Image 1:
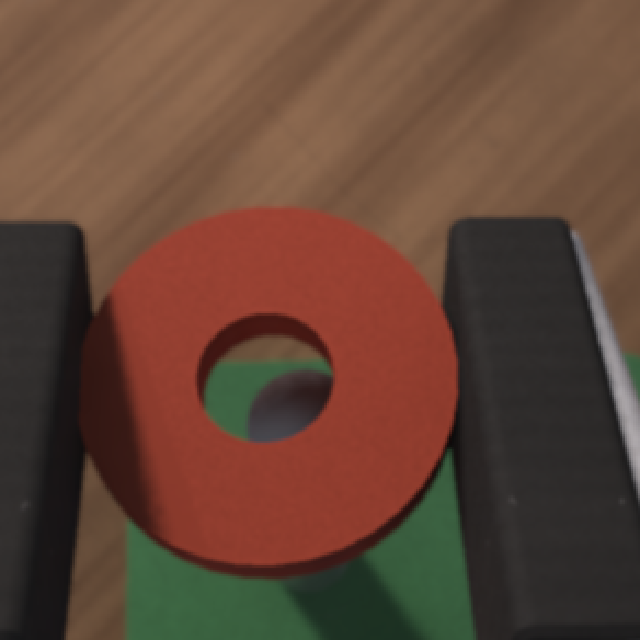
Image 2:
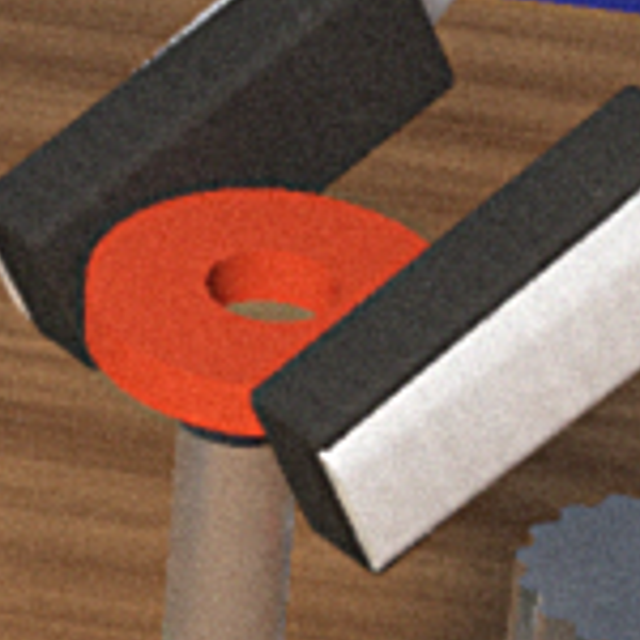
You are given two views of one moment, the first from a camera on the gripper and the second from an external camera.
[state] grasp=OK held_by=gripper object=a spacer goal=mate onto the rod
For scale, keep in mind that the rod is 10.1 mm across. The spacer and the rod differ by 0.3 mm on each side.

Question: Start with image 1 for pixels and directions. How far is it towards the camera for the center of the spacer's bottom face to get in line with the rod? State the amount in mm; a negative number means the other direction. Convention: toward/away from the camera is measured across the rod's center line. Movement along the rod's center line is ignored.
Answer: -0.1

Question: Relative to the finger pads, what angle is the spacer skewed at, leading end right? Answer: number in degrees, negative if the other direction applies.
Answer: 5

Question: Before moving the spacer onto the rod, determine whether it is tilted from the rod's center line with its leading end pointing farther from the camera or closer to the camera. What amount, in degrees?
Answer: Closer, 3°

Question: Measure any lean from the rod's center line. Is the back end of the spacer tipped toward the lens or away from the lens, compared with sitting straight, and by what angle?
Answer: Away from the lens, 3°

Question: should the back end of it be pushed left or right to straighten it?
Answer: right

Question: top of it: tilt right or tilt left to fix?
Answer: right
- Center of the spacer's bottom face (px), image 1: (270, 397)
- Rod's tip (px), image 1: (305, 425)
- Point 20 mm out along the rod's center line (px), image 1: (303, 347)
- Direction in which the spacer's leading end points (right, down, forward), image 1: [0.09, 0.40, 0.91]
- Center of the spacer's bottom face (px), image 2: (268, 336)
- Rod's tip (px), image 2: (239, 417)
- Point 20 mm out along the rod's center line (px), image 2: (256, 197)
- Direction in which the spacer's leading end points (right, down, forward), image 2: [-0.07, 0.86, 0.51]
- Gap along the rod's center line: 8.7 mm
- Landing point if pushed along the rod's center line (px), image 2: (261, 431)
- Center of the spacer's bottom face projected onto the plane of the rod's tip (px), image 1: (273, 428)

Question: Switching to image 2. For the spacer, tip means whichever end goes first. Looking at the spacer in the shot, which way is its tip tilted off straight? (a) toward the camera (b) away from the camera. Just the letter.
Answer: b

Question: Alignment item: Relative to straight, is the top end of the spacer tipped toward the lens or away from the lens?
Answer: The top end is tipped 5° toward the lens.
